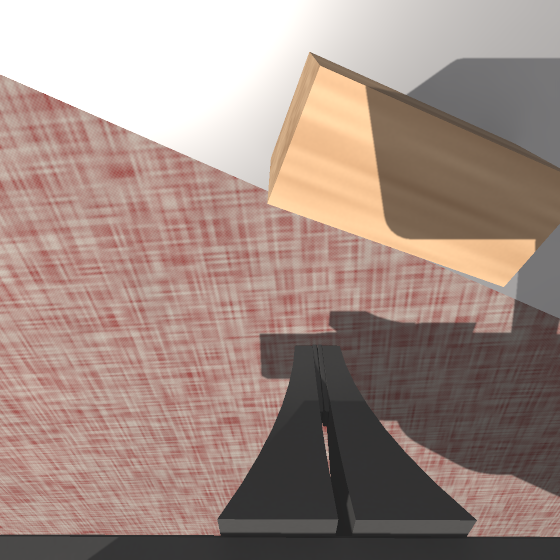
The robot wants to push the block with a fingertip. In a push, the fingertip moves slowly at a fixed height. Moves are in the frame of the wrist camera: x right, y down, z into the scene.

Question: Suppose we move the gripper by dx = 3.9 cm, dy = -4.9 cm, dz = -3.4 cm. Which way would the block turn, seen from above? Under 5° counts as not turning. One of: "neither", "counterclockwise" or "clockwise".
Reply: counterclockwise
